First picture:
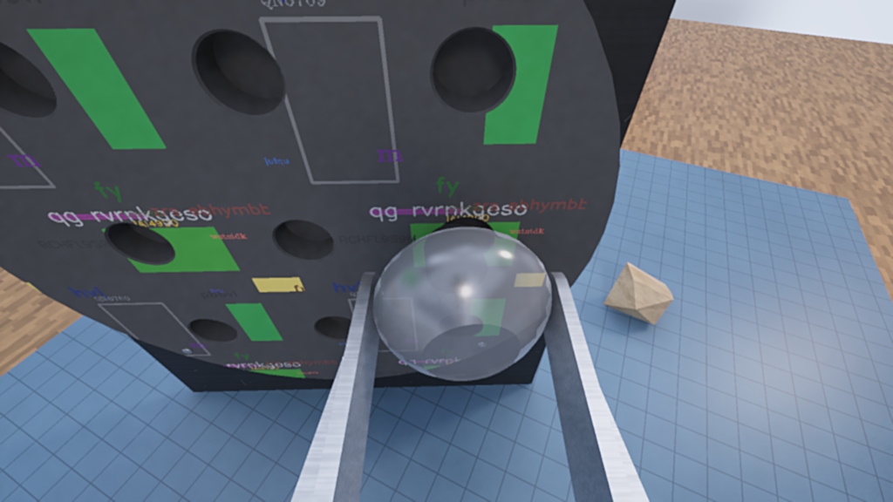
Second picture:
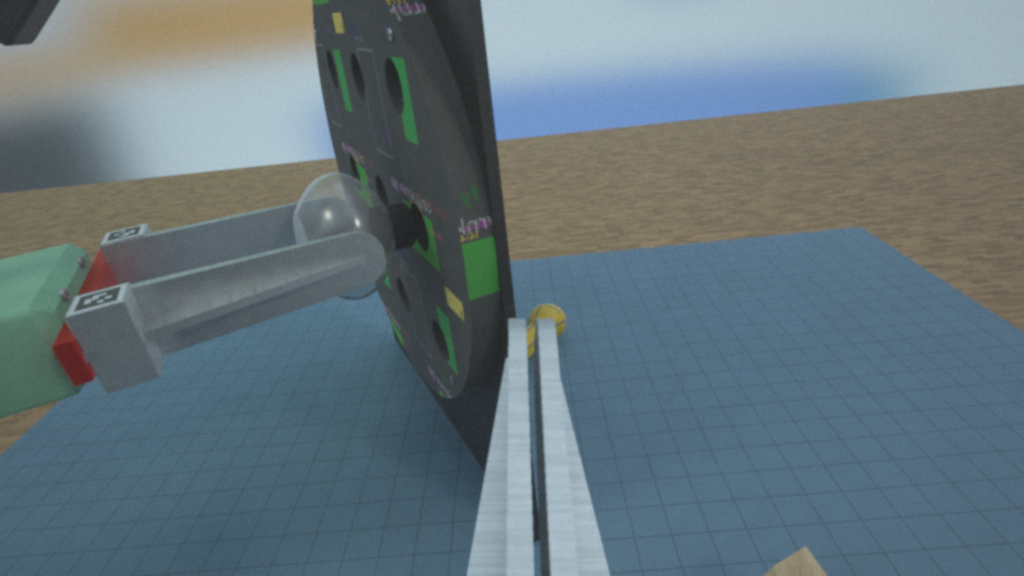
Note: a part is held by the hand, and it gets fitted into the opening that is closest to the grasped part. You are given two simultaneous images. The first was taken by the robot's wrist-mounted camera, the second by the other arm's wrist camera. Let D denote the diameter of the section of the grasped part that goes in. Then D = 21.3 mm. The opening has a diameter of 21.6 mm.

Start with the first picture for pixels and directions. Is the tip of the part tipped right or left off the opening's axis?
Left
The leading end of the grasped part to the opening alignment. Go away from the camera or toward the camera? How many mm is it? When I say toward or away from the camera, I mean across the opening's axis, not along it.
Away, 1.4 mm
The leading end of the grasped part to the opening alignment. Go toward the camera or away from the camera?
Away
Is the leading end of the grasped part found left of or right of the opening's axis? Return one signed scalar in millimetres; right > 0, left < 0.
-5.0
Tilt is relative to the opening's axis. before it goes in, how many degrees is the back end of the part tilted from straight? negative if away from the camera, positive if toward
+4°
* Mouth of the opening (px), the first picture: (465, 239)
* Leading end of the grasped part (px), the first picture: (452, 245)
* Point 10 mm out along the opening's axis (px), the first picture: (466, 258)
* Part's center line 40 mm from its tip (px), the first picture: (467, 333)
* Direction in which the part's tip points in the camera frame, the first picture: [-0.10, -0.67, 0.74]
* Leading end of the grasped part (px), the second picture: (407, 224)
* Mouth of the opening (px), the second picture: (419, 227)
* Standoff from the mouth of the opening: 3.9 mm
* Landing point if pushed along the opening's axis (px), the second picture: (415, 222)
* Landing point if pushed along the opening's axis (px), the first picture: (451, 237)
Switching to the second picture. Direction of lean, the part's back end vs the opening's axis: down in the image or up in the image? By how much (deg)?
Up, 3 degrees
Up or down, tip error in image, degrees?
Down 3°
